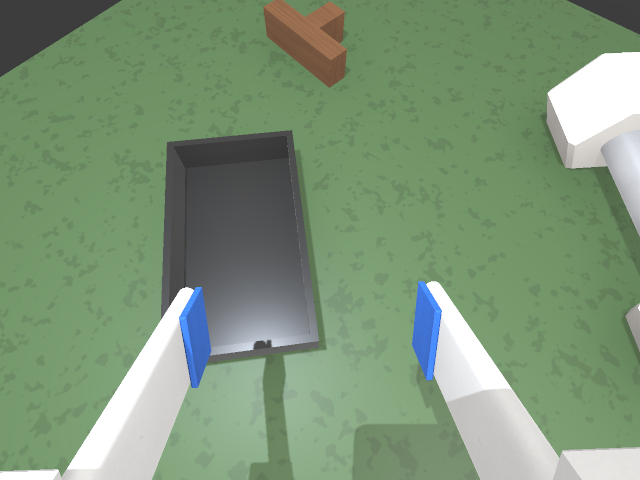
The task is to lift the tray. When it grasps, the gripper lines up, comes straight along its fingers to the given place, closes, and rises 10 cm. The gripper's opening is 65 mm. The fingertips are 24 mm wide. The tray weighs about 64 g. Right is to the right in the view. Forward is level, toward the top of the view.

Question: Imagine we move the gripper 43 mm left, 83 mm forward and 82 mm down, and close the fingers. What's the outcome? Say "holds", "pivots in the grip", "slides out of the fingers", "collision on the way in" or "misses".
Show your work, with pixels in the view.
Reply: Open fingertips: (188, 206) and (296, 204)
Their height above the table: 22 mm
Way in: a finger hits the tray at (298, 232).
Answer: collision on the way in

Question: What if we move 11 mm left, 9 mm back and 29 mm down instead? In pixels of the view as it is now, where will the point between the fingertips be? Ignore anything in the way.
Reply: (283, 356)

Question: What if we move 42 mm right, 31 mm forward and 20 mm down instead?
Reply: (418, 248)

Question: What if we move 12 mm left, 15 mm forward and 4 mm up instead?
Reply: (275, 266)

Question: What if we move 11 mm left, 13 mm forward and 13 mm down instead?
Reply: (282, 287)
